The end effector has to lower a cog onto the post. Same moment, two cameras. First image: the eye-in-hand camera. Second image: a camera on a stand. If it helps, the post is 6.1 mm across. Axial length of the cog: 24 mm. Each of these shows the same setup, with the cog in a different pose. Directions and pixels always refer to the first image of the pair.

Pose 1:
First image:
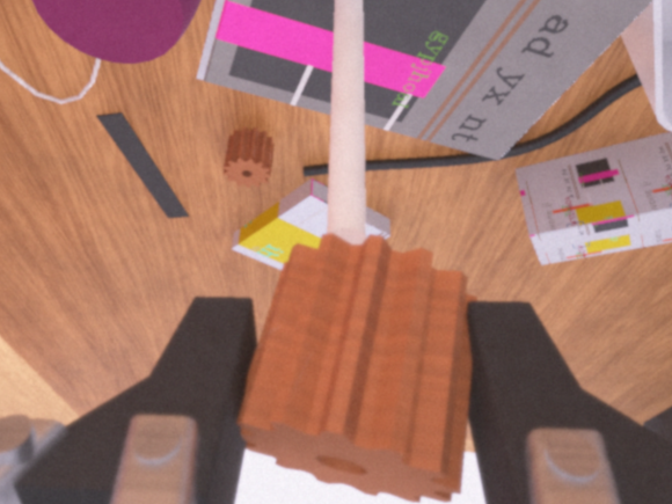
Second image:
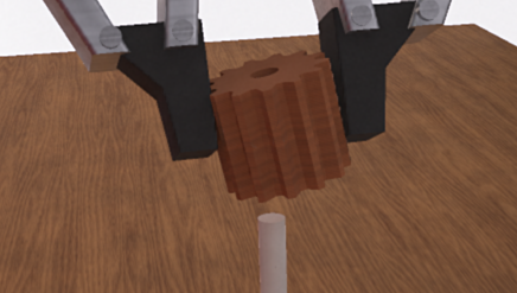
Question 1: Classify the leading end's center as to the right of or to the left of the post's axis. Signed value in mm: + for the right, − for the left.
4.6

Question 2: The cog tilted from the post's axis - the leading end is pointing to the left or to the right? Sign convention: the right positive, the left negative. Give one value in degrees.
12

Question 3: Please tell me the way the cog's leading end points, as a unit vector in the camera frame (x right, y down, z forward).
[0.25, -0.76, 0.60]

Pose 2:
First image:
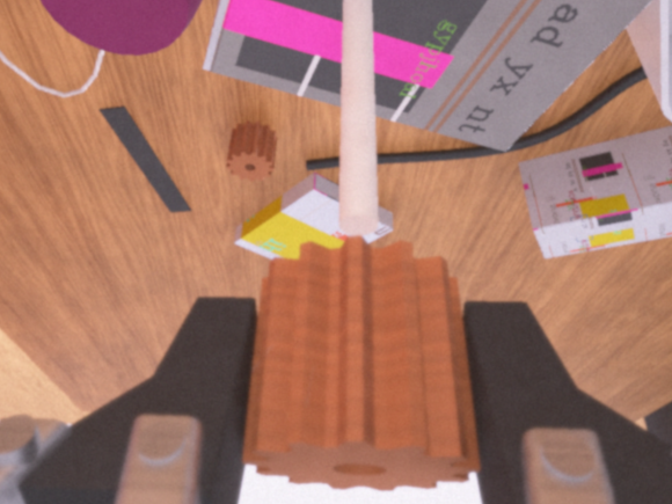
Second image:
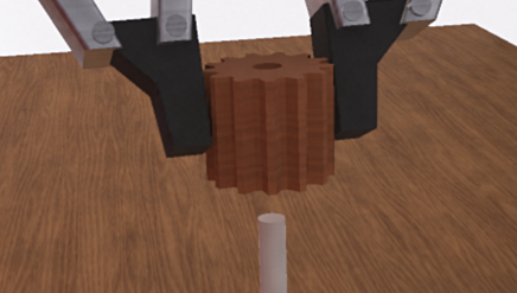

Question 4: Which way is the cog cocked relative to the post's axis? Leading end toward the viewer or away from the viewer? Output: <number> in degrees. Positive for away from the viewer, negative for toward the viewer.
0

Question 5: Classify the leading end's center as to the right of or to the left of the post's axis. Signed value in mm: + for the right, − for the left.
0.0

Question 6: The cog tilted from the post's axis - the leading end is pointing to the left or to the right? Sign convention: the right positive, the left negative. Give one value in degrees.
0

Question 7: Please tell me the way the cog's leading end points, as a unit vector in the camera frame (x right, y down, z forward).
[0.05, -0.78, 0.62]

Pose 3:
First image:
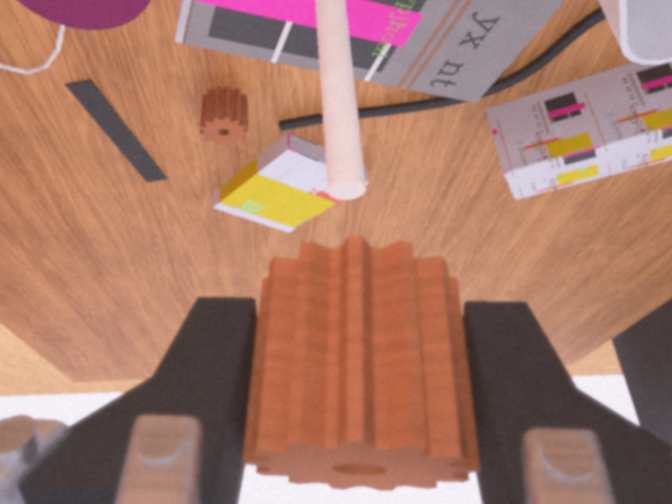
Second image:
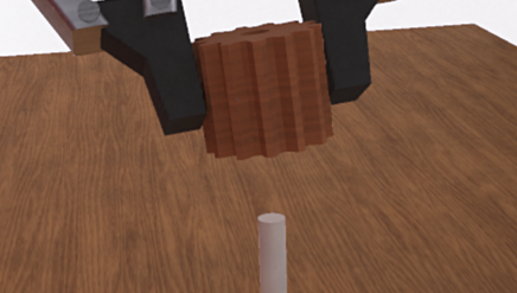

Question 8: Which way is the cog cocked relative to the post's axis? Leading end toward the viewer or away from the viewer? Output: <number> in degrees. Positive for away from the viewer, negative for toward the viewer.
5

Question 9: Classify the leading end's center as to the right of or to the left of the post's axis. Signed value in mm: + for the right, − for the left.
0.5

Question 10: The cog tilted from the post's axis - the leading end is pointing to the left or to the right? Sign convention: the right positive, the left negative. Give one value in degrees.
5

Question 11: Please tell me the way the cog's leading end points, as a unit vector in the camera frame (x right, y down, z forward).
[0.05, -0.78, 0.62]

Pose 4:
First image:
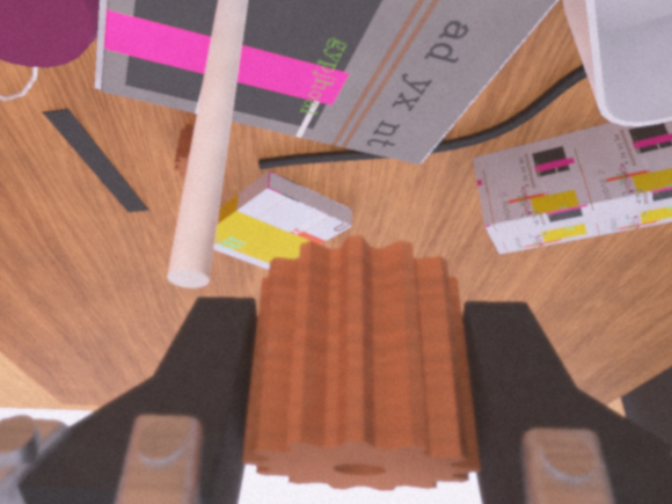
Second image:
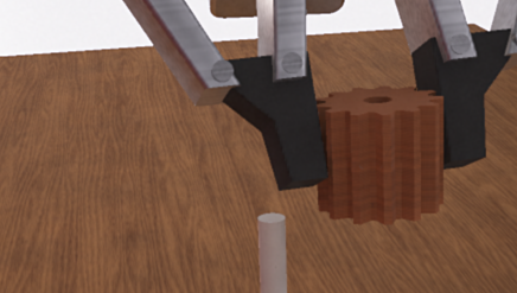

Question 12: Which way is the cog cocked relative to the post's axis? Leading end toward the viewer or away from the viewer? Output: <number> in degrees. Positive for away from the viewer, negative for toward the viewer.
2

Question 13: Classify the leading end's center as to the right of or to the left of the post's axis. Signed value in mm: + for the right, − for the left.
24.7

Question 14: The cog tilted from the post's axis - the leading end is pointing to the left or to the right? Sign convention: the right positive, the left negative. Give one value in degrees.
1

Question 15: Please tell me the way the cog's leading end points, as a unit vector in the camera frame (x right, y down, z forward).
[0.05, -0.78, 0.62]
